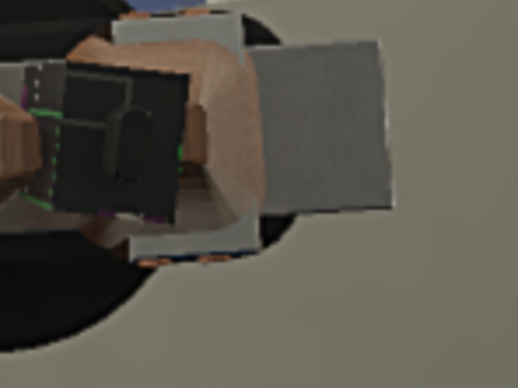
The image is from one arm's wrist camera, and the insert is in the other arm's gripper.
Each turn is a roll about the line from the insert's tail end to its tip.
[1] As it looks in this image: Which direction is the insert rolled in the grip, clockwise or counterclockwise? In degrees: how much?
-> clockwise, 10.5 degrees
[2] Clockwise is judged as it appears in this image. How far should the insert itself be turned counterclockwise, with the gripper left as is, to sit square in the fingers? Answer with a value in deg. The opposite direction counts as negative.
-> +10.5
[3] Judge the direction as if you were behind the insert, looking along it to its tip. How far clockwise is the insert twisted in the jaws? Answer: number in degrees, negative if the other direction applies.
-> -10.5
